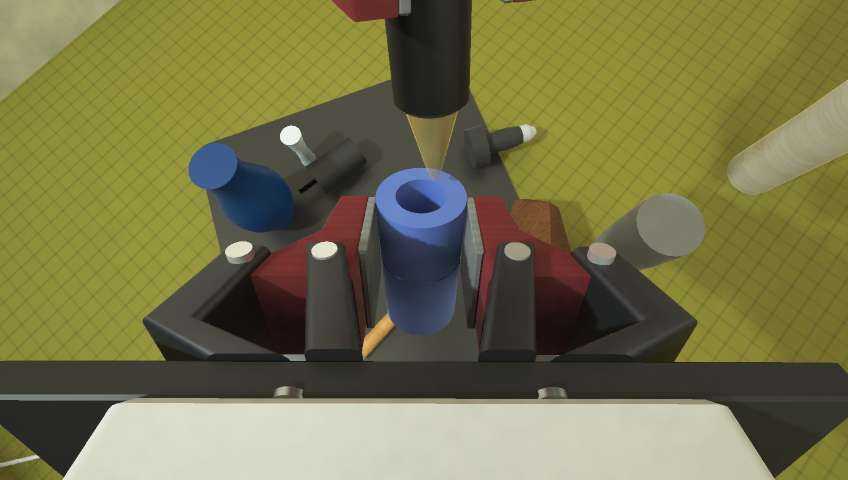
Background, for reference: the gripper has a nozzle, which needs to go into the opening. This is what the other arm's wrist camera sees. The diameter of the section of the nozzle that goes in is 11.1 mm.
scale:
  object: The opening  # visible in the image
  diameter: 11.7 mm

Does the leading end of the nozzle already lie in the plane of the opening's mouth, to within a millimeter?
no
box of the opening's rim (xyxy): [395, 179, 446, 213]
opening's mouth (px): [421, 195]
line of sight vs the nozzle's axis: 54°
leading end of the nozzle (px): [434, 176]
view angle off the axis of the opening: 49°
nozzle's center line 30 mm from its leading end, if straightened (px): [439, 36]

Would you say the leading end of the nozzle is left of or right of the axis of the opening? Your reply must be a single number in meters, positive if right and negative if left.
+0.003

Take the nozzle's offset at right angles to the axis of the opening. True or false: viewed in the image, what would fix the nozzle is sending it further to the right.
False

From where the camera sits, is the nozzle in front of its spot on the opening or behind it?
behind

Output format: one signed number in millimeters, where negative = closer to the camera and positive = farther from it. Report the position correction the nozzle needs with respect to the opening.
-2

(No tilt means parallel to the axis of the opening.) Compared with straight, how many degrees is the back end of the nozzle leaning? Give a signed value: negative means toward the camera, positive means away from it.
+2°
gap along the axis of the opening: 0.004 m
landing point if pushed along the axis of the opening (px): [434, 188]
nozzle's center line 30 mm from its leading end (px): [428, 34]
